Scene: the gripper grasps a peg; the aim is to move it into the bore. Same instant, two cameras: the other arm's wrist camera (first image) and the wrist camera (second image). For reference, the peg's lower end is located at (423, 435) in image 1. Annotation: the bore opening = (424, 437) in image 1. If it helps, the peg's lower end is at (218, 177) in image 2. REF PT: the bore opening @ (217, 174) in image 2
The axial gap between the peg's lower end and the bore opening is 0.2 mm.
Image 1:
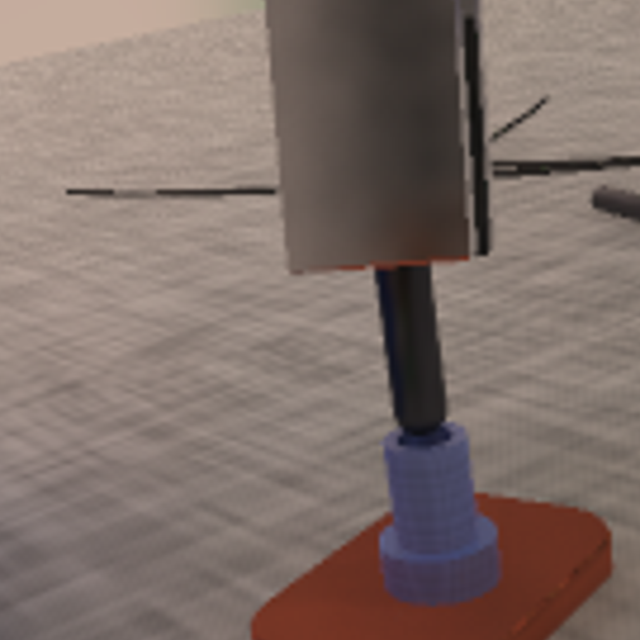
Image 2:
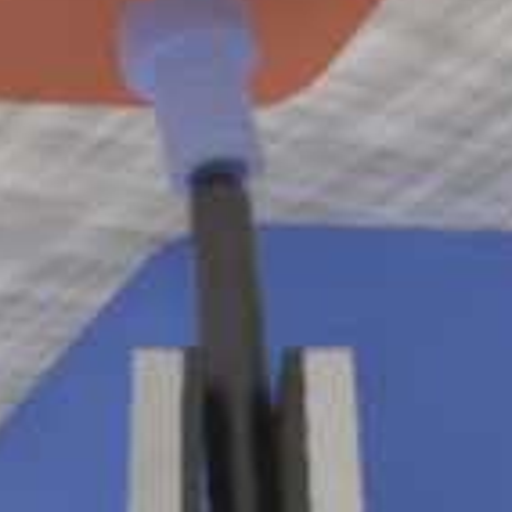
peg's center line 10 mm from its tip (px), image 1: (412, 347)
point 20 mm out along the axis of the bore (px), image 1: (402, 263)
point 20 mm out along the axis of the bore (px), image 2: (267, 384)
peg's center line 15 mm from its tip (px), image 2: (230, 335)
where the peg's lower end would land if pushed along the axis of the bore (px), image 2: (217, 175)
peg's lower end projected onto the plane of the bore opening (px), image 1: (423, 437)
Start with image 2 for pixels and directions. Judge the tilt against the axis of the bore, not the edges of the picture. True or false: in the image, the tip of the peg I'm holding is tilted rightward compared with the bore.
True
